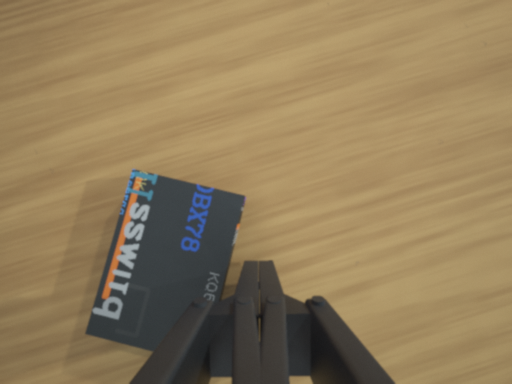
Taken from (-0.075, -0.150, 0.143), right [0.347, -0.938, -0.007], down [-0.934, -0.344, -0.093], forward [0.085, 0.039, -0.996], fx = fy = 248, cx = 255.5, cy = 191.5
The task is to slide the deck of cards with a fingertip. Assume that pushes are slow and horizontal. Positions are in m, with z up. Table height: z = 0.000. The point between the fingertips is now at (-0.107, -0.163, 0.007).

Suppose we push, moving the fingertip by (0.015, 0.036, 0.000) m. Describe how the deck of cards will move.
It slides, and turns counterclockwise by about 25° (seen from above).

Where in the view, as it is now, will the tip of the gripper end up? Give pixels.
(205, 230)
